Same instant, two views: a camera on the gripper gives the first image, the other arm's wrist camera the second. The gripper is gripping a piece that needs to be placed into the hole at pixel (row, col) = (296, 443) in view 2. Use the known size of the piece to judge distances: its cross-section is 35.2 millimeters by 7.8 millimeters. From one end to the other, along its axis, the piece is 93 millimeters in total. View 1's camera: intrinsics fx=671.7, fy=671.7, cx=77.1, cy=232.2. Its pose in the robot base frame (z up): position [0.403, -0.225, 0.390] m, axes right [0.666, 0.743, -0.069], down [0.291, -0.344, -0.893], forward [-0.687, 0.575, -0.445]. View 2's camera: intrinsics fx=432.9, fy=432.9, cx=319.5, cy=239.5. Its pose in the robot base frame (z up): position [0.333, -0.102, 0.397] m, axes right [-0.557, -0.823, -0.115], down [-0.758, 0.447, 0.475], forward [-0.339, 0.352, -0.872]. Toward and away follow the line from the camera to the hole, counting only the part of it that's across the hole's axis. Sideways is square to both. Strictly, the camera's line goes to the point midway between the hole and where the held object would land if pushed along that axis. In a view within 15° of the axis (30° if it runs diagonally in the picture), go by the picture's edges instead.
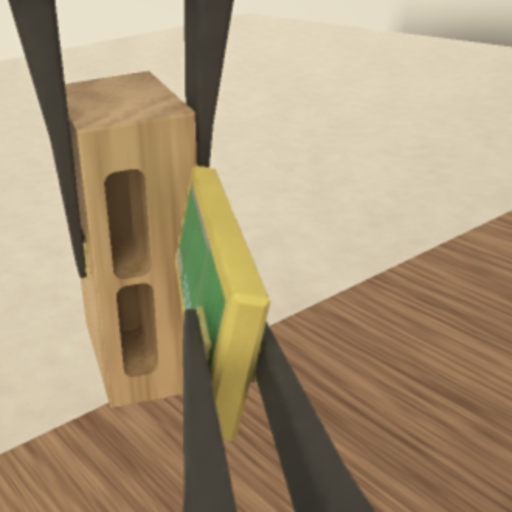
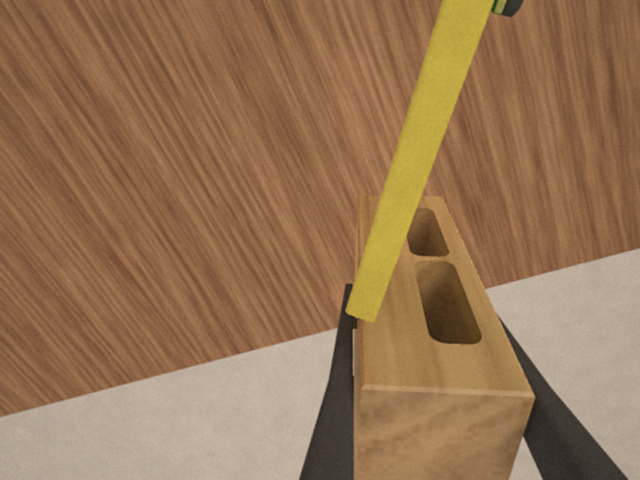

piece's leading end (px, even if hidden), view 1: [194, 216]
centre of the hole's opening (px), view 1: [128, 226]
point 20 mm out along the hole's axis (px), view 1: [142, 253]
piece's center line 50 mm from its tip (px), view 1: [211, 282]
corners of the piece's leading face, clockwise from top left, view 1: [195, 168], [211, 170], [193, 261], [178, 259]
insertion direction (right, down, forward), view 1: [-0.15, -0.43, 0.89]
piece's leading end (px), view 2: [372, 281]
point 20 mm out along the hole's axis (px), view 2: [452, 236]
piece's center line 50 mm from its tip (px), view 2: [430, 113]
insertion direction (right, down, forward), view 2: [0.01, 0.88, 0.47]
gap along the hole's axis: 6.2 mm
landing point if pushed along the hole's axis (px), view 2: [371, 299]
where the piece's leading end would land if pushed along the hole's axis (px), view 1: [189, 209]

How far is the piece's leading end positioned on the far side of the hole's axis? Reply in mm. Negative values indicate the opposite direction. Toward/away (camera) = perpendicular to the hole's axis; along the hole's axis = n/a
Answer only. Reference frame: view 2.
-6.1

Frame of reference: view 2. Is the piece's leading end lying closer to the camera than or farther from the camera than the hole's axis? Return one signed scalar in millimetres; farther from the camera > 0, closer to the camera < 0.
-6.1

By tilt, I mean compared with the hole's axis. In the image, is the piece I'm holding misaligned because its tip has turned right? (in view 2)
No

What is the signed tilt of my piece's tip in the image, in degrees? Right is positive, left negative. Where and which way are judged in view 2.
-13°

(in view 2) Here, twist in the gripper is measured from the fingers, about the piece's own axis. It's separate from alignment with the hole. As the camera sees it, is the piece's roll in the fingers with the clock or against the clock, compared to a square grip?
with the clock

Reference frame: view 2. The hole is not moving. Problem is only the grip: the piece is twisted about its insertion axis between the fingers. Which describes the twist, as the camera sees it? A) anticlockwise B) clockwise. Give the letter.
B

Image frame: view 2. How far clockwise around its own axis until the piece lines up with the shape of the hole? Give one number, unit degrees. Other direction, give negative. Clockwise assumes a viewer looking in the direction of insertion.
-13

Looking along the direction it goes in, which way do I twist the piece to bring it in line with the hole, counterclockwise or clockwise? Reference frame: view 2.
Twist it 13° counterclockwise.

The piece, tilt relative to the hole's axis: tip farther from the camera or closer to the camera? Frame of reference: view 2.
farther

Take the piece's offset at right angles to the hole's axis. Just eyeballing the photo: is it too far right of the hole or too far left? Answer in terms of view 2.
It's too far left.

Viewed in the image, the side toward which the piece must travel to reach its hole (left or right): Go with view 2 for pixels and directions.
Right
